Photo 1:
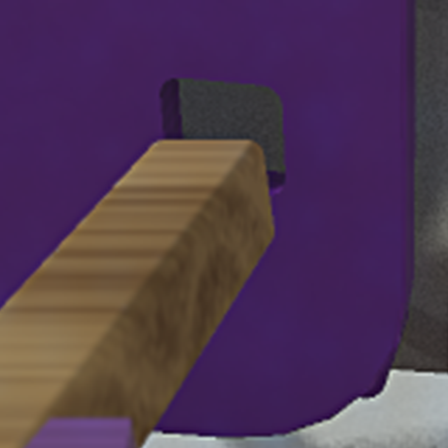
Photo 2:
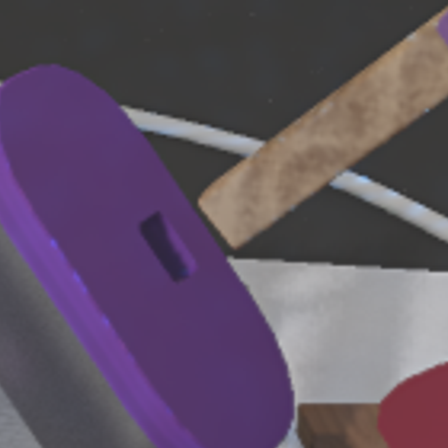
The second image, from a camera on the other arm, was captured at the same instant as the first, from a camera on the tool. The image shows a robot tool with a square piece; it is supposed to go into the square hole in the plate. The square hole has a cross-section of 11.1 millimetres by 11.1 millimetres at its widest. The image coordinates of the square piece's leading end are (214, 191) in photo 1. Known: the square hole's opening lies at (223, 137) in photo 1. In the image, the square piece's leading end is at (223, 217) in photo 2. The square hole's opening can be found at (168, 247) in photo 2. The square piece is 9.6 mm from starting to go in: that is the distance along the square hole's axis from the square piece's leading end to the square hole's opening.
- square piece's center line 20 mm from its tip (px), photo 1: (137, 291)
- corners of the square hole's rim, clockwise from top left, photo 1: (158, 75), (281, 87), (286, 196), (168, 186)
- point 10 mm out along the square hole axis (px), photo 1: (191, 182)
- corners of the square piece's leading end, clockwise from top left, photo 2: (211, 183), (250, 232), (234, 252), (194, 202)
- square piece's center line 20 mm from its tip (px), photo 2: (323, 143)
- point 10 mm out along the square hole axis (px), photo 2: (218, 214)
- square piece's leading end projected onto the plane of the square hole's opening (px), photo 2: (175, 249)
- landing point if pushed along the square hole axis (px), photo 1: (243, 147)
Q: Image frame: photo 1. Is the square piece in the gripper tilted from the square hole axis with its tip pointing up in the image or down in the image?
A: down
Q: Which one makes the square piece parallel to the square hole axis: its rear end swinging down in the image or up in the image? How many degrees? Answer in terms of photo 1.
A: 3° down
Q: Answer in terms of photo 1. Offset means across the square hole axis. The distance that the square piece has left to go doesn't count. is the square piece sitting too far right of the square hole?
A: yes
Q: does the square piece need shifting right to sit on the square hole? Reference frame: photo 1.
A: no
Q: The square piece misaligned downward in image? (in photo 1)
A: Yes
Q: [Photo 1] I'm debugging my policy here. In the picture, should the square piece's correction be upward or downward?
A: Upward
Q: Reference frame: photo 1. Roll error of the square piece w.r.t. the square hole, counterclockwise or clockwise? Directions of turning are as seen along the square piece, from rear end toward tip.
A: counterclockwise
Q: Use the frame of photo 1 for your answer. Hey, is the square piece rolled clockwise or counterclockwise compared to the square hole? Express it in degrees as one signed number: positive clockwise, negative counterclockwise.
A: -5
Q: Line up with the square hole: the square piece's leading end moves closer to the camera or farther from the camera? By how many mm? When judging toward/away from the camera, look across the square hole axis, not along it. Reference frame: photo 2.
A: 1.8 mm closer
